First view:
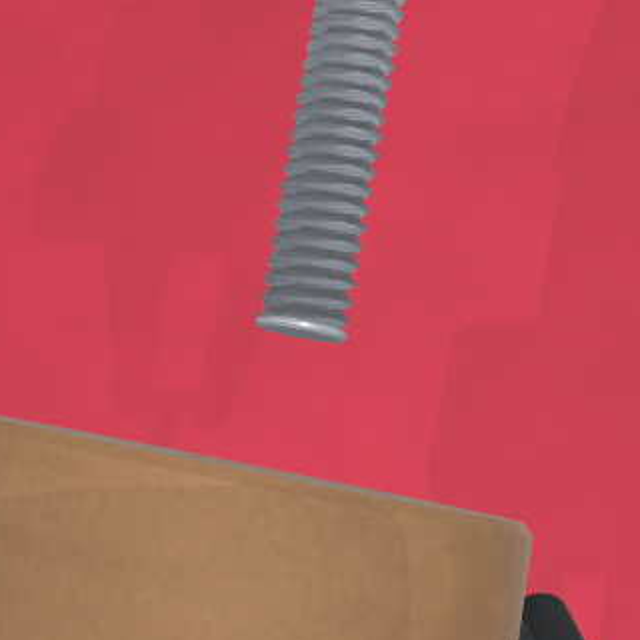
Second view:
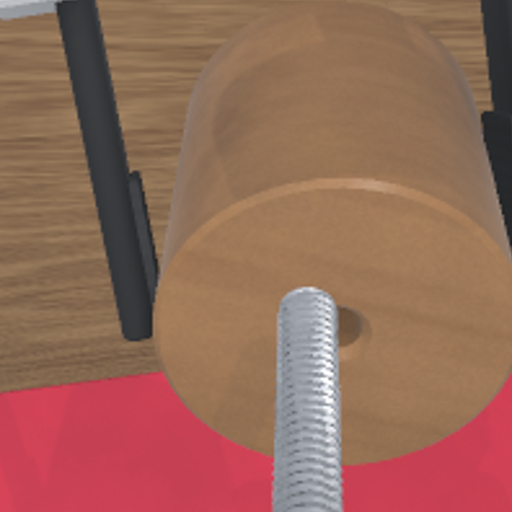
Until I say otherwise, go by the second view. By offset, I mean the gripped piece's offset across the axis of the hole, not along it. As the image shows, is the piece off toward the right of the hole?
No

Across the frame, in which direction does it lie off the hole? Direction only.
left

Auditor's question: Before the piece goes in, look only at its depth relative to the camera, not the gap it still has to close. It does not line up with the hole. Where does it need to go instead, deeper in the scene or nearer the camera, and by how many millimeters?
Deeper in the scene, 14.2 mm

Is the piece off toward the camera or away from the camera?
toward the camera
